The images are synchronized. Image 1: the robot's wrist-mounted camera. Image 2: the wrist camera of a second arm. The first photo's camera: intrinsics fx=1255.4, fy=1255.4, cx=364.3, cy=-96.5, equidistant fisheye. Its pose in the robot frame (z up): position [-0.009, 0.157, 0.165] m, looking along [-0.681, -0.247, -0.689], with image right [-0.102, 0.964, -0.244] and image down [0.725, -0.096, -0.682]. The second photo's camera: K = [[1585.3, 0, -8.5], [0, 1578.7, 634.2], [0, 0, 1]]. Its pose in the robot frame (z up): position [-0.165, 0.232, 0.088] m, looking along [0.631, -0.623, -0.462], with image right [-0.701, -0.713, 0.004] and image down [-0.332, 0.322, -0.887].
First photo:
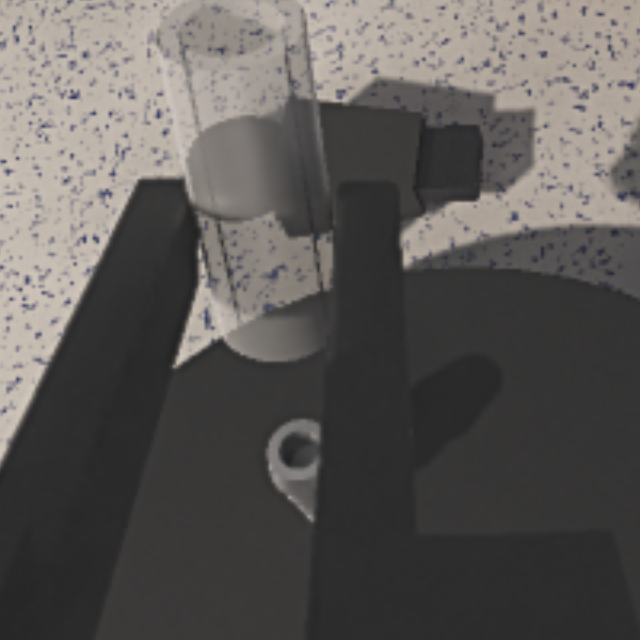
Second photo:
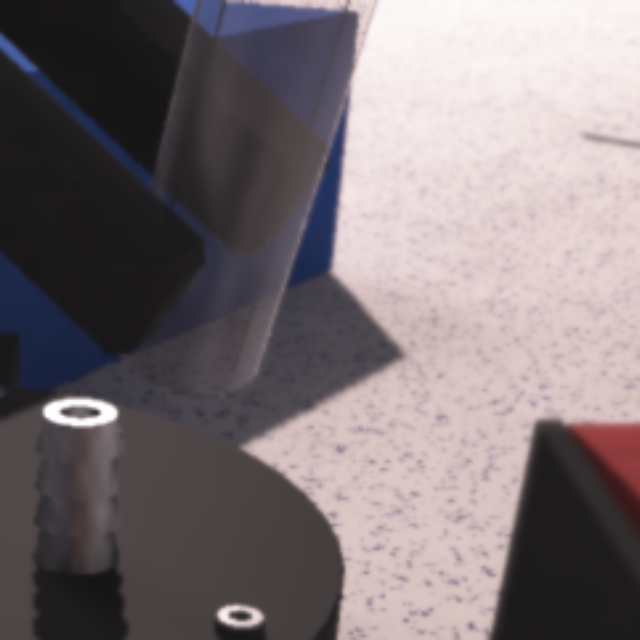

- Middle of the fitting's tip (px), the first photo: [299, 449]
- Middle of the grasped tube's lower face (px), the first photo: [282, 316]
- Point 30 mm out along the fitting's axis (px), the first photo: [210, 347]
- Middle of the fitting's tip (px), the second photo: [80, 412]
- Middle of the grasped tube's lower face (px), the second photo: [185, 352]
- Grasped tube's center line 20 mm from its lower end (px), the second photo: [236, 175]
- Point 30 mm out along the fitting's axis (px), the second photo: [89, 126]
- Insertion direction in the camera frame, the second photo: [0.00, 0.89, 0.46]
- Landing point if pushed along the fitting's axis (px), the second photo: [180, 440]
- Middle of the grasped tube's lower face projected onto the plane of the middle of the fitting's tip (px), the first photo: [305, 349]
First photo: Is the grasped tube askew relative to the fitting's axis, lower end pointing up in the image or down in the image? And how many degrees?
18° down
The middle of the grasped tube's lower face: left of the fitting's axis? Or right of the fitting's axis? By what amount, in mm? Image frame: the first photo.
0 mm
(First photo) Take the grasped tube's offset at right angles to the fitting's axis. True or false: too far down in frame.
False
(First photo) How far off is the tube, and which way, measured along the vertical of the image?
13 mm toward the top
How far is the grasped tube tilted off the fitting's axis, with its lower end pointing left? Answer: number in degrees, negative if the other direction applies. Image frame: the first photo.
8
